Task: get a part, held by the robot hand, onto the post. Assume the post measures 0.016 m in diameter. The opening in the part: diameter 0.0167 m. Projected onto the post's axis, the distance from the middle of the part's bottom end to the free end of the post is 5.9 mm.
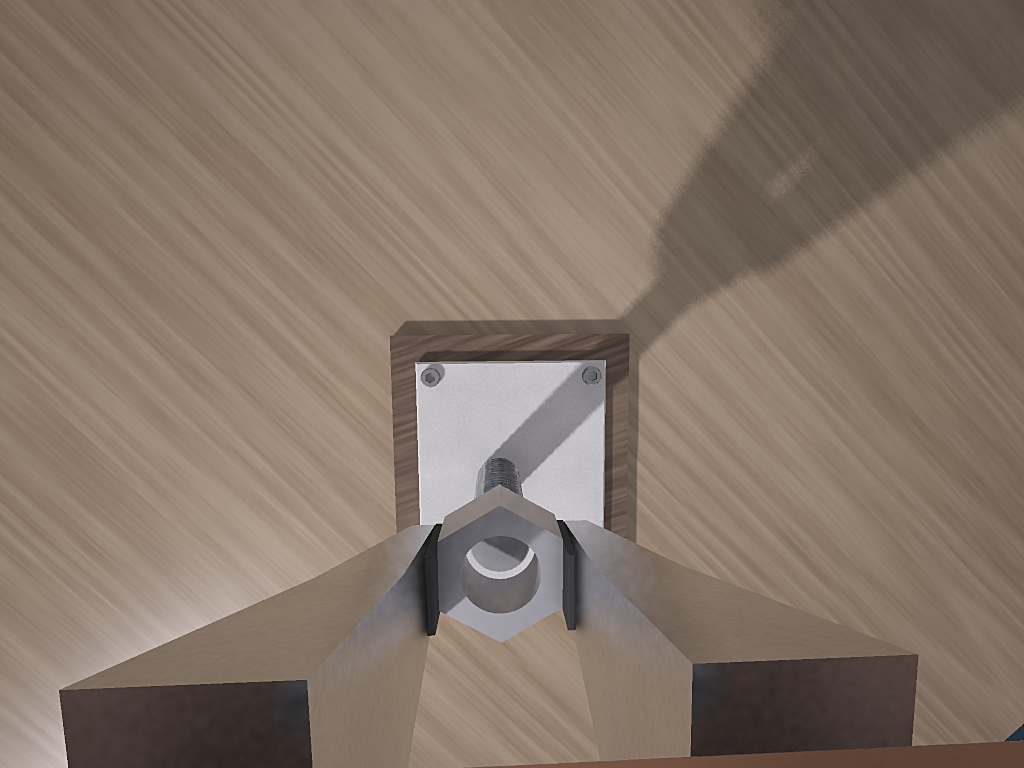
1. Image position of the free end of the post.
(499, 543)
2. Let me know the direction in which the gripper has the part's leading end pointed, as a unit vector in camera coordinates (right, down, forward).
[-0.04, -0.09, 1.00]
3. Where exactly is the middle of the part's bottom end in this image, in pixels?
(500, 545)
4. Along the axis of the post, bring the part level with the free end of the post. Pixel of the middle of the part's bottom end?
(499, 534)
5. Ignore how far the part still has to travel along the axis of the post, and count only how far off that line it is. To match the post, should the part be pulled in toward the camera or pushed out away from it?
Pushed out
